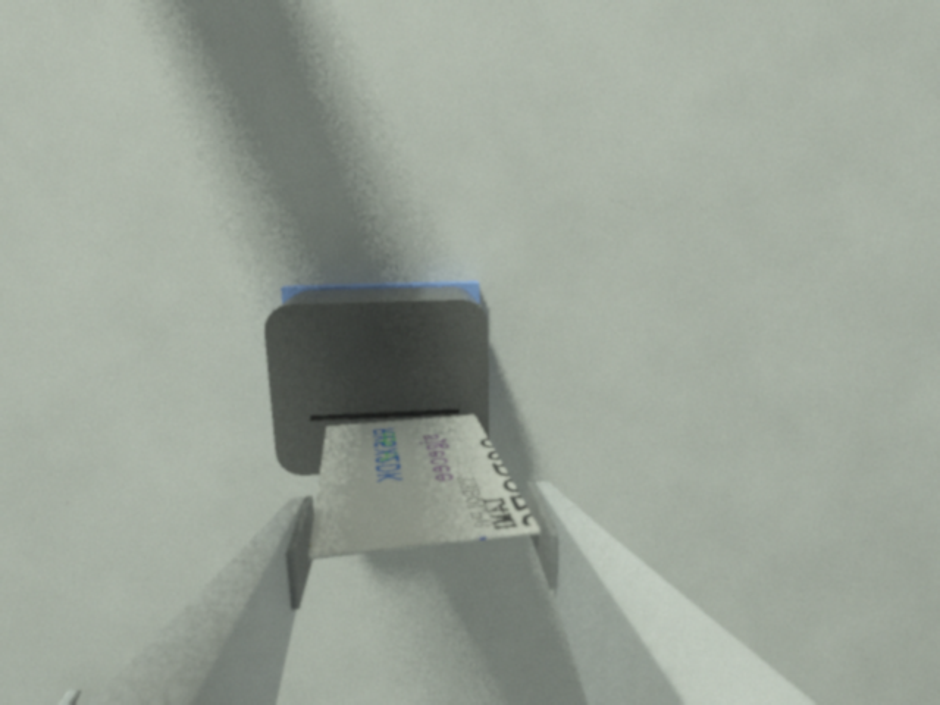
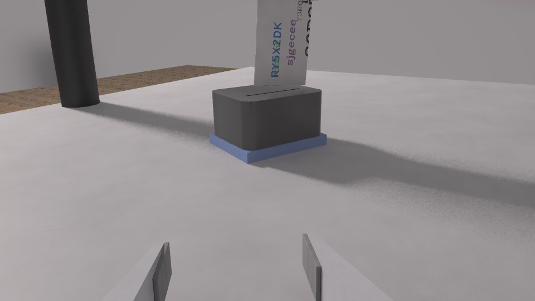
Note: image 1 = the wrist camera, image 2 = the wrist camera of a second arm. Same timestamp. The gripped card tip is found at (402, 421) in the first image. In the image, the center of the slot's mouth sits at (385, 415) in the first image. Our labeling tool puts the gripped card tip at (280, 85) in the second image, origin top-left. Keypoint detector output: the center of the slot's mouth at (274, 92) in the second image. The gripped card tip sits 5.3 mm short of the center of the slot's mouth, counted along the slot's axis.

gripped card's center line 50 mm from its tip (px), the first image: (414, 479)
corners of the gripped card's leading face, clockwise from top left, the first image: (330, 426), (470, 414), (470, 417), (330, 428)
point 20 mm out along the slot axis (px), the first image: (383, 434)
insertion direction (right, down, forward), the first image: [-0.10, -0.23, 0.97]
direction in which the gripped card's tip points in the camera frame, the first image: [-0.18, -0.22, 0.96]
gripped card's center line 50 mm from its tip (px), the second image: (284, 23)
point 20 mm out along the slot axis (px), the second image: (274, 68)
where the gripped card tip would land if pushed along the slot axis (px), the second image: (280, 91)
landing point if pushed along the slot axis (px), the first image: (402, 416)

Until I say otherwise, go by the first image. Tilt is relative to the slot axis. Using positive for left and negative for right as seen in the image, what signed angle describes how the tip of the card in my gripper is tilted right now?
4.6°

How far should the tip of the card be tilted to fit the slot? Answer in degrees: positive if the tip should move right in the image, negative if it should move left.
+4.6°

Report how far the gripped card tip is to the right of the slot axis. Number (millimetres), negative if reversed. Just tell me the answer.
+6.1

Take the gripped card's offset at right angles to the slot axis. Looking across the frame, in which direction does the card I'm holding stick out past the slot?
To the right.

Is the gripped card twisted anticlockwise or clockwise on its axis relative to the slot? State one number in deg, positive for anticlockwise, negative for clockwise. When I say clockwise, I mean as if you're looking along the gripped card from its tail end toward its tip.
+0.4
